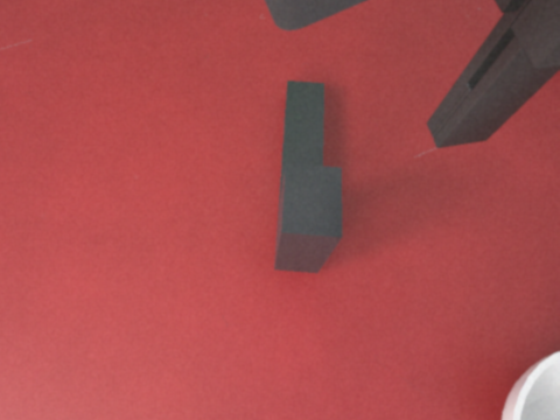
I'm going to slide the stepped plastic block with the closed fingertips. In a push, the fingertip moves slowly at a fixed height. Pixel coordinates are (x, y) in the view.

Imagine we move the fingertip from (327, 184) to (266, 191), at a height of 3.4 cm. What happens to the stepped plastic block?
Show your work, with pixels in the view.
In the view, it goes mostly left.
The center of mass is at (303, 193). Projected to the push's height, it's at (304, 187).
The push's line passes through the center of mass.
Pushing left, through the center of mass, slides it with almost no turn.
Answer: It slides along with almost no turn.
